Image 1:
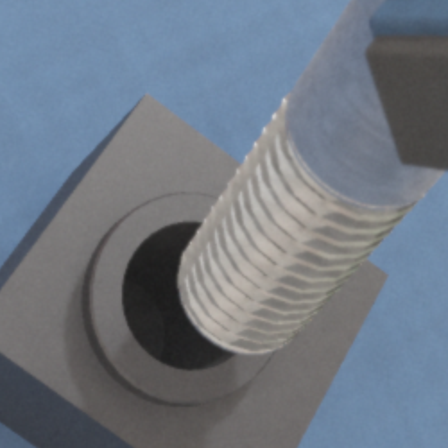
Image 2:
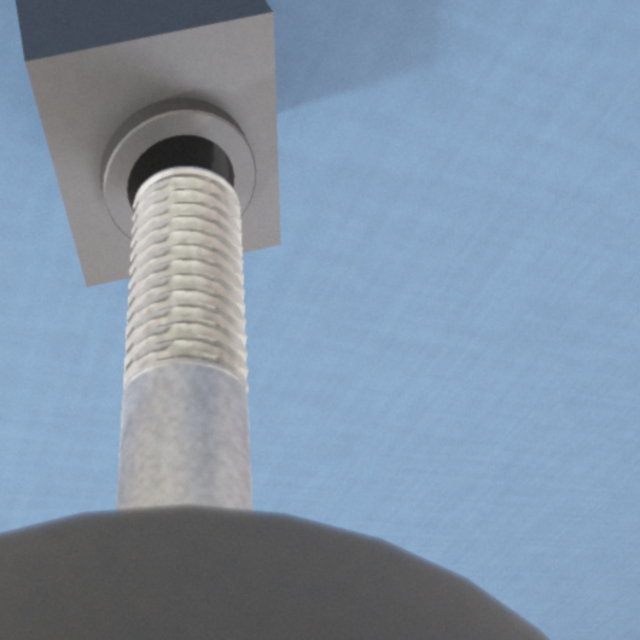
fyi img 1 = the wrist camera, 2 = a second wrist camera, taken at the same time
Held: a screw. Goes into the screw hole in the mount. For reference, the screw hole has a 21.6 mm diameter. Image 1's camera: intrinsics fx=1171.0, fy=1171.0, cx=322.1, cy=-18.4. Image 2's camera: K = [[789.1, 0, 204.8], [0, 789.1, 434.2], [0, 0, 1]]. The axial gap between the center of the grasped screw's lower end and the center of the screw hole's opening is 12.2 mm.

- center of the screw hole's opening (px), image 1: (192, 294)
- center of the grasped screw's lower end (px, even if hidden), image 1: (243, 289)
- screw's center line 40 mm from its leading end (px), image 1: (356, 143)
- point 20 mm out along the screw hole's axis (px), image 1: (239, 271)
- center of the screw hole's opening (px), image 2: (181, 186)
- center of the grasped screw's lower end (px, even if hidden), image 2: (186, 206)
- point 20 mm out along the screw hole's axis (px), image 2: (202, 245)
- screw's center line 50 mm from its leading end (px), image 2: (185, 441)
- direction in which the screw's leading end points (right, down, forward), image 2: [-0.01, -0.85, 0.52]
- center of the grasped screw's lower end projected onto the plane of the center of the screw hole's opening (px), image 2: (174, 172)
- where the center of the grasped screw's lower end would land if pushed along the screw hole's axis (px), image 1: (214, 302)
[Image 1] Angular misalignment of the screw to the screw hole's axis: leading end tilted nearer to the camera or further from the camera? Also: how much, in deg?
nearer, 6°
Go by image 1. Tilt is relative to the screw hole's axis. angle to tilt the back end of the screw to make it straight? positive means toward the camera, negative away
+6°
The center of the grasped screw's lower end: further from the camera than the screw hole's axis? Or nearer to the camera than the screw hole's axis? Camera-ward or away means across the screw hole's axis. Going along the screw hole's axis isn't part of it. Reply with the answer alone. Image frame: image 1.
further
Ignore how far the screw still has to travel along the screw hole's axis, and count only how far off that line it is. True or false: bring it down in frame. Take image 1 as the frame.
False
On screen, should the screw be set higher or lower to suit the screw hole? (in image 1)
higher
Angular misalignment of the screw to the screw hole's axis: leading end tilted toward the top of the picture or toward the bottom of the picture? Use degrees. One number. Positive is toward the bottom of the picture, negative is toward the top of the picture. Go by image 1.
14
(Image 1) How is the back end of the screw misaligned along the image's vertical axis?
Tilted up
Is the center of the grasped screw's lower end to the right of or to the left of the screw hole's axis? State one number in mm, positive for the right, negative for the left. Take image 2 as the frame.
0
